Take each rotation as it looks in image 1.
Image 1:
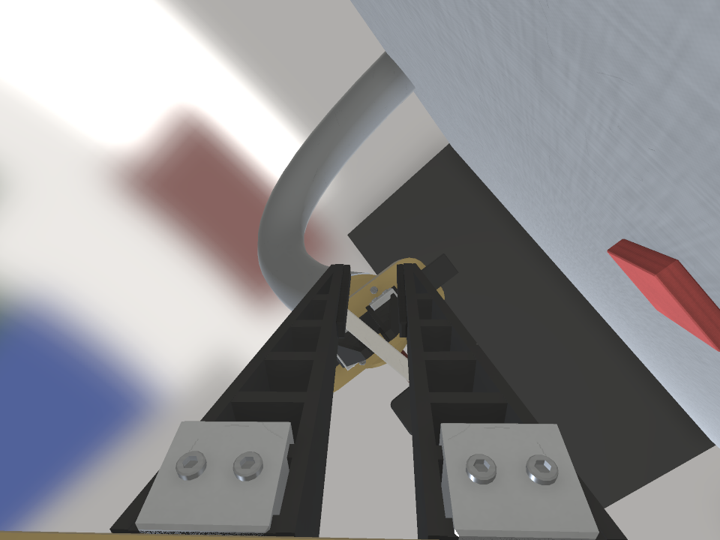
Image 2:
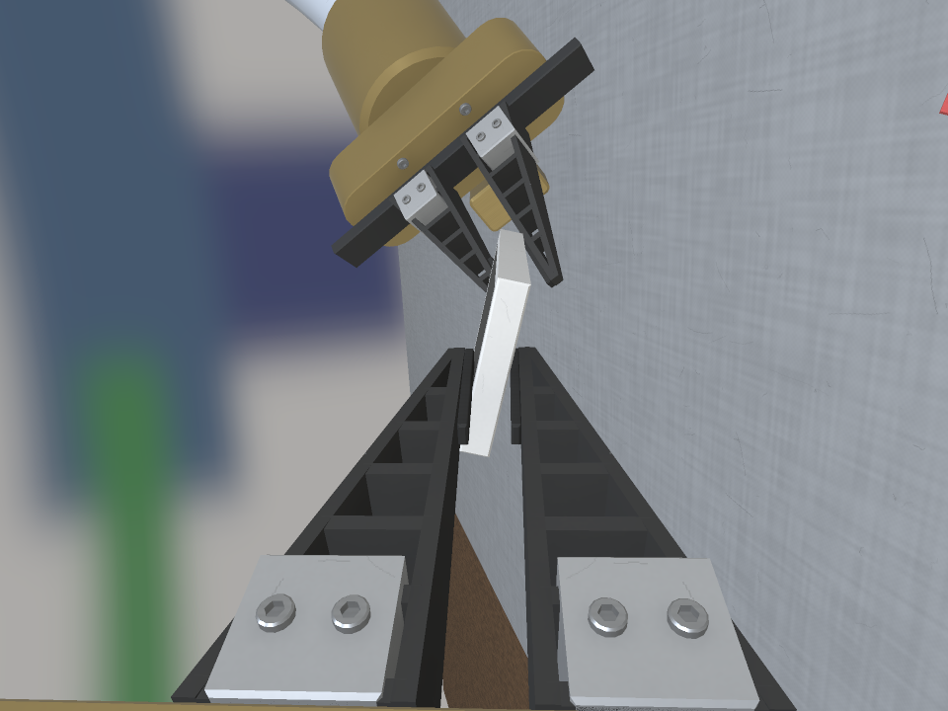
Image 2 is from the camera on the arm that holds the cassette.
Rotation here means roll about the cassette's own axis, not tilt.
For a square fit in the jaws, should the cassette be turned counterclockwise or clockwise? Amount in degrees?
Clockwise, 13.2°
